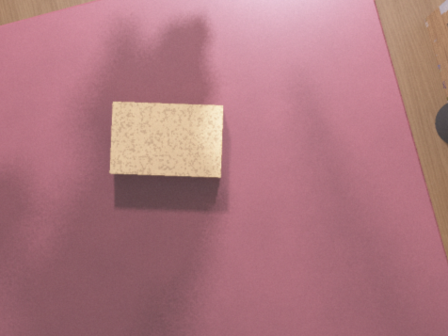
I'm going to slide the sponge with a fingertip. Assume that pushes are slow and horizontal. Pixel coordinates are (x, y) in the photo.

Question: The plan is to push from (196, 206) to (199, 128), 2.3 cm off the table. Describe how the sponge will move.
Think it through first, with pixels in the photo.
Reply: In the photo, it goes mostly up.
The center of mass is at (167, 140).
The push's line passes right of the center of mass.
Pushing up, right of the center of mass, turns it counterclockwise.
Answer: It slides, and turns counterclockwise by about 40° (seen from above).
